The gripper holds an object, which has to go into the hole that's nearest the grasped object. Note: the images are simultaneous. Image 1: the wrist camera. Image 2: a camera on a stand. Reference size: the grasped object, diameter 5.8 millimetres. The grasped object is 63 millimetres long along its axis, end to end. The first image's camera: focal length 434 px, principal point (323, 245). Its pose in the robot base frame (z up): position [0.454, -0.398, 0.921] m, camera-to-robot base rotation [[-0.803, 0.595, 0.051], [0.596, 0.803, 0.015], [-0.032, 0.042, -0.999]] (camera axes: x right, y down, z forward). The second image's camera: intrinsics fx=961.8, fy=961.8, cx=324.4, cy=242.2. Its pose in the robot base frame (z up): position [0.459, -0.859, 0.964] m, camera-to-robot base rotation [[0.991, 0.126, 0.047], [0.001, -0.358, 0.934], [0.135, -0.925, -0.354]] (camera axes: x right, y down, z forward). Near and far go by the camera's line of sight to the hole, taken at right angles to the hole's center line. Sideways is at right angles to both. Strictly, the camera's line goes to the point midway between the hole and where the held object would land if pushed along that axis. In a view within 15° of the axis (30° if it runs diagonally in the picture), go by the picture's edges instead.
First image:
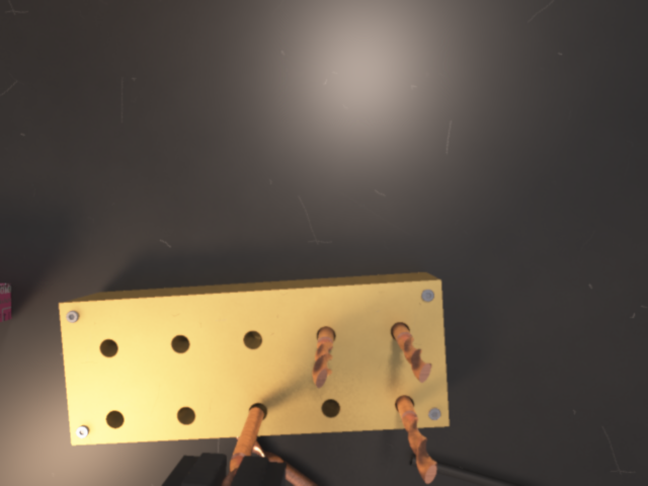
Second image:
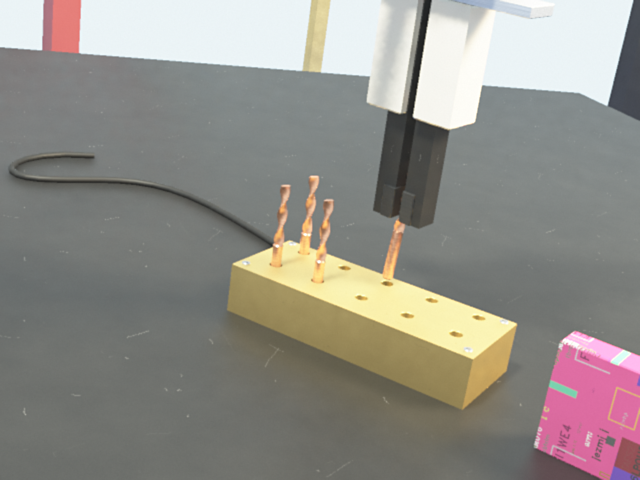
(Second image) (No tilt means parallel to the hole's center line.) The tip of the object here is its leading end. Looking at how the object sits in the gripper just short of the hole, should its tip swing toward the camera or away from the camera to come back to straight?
Its tip should swing 6° away from the camera.
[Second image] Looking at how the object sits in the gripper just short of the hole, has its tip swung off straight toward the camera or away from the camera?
Its tip has swung 6° toward the camera.
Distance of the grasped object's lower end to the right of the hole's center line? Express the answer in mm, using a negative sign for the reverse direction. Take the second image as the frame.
-0.5
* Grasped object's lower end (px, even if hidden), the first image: (256, 413)
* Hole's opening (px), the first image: (258, 412)
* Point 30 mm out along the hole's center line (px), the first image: (241, 451)
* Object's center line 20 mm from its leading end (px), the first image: (245, 445)
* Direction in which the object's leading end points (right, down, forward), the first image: [0.04, -0.16, 0.99]
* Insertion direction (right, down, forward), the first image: [0.03, -0.04, 1.00]
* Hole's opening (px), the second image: (386, 283)
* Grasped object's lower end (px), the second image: (387, 278)
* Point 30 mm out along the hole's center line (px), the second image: (395, 234)
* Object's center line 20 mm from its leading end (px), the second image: (395, 244)
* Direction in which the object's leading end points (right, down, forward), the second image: [-0.21, 0.94, 0.26]
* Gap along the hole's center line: 3.5 mm
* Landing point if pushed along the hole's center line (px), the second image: (386, 283)
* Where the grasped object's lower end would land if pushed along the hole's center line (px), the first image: (258, 410)
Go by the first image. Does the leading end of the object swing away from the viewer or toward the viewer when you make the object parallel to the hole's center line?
Away
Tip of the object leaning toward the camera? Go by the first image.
Yes
